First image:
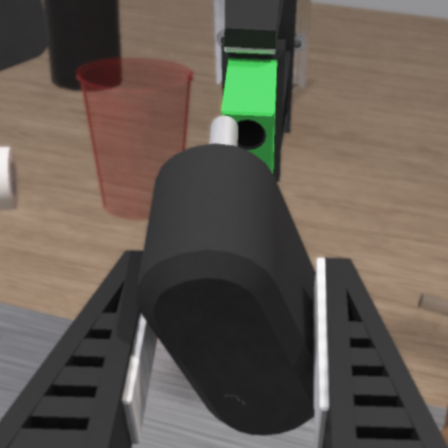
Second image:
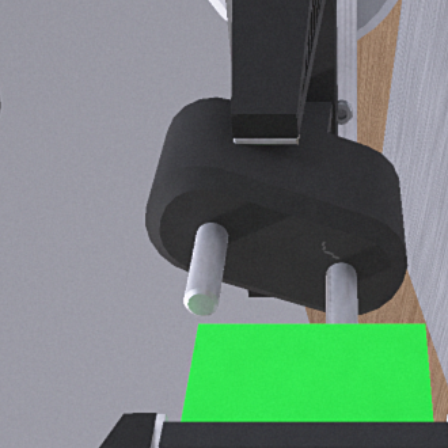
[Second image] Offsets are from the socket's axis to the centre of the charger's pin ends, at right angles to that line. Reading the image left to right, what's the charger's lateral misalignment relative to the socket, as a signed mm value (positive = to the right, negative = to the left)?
-5 mm
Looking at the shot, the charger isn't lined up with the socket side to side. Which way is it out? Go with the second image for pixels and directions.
Left
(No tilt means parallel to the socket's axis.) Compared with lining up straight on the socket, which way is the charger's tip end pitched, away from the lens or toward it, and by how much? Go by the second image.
Toward the lens, 2.0°
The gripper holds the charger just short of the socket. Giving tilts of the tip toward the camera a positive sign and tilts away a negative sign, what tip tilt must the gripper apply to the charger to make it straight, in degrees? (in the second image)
-2.0°
